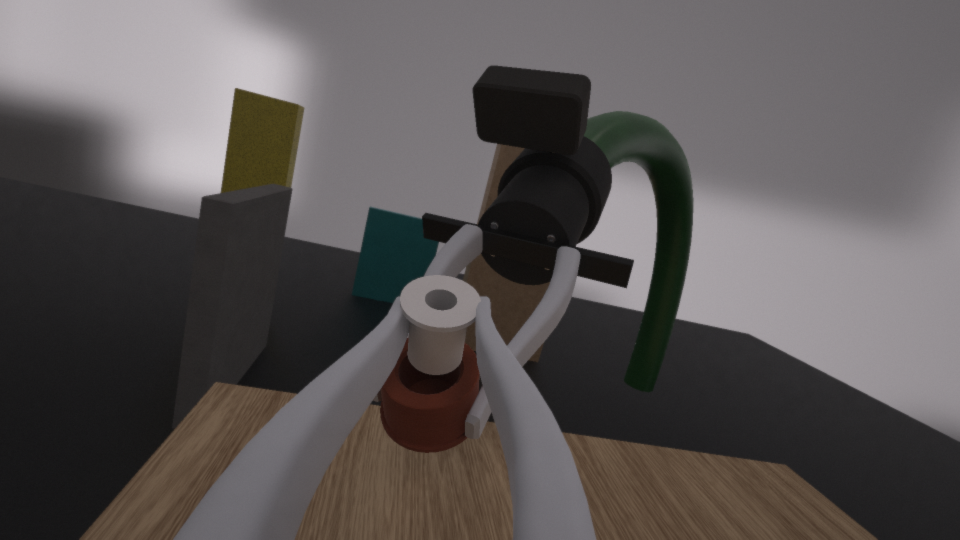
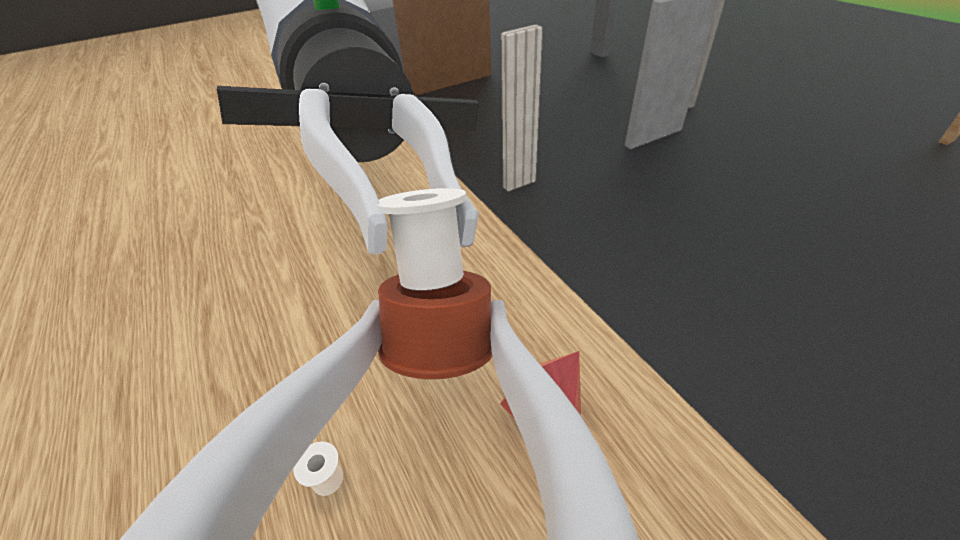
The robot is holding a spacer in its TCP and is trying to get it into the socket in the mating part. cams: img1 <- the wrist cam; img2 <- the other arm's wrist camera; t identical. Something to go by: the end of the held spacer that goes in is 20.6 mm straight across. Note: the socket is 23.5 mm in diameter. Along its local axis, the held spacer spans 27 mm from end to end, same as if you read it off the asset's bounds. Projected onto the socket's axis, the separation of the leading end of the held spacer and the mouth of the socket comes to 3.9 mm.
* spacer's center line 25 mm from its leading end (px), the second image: (421, 202)
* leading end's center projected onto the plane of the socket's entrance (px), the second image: (432, 288)
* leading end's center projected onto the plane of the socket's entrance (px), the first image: (435, 360)
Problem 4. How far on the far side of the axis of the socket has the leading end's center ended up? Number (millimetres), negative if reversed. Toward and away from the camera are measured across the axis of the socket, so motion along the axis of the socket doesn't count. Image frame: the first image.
2.9
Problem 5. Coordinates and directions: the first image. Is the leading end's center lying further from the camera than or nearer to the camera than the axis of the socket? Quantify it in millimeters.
further, 2.9 mm
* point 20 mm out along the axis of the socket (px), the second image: (433, 226)
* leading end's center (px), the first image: (435, 353)
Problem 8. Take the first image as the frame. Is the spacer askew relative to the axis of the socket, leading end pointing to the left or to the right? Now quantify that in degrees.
left, 6 deg
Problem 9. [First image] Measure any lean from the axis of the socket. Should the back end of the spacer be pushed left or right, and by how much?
Left, 6°
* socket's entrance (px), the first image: (429, 367)
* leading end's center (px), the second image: (432, 277)
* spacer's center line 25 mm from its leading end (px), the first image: (440, 302)
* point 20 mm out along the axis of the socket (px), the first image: (427, 327)
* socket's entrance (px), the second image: (435, 285)
